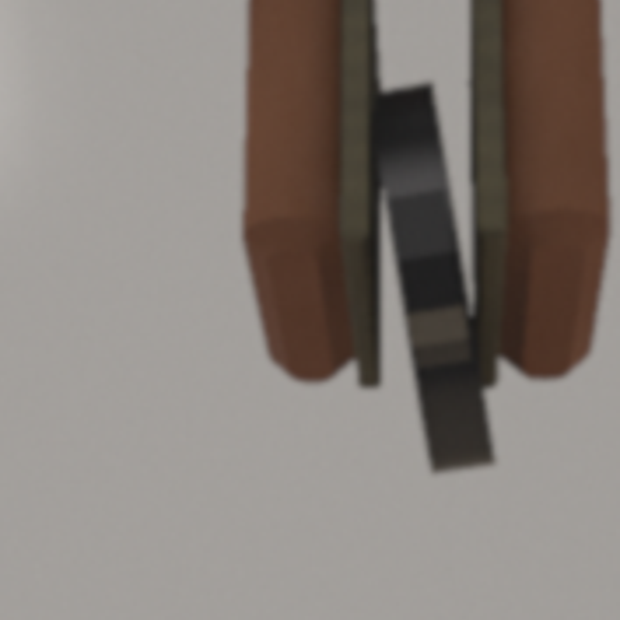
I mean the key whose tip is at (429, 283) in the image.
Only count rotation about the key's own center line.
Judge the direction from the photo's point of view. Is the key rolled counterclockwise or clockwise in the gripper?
Counterclockwise
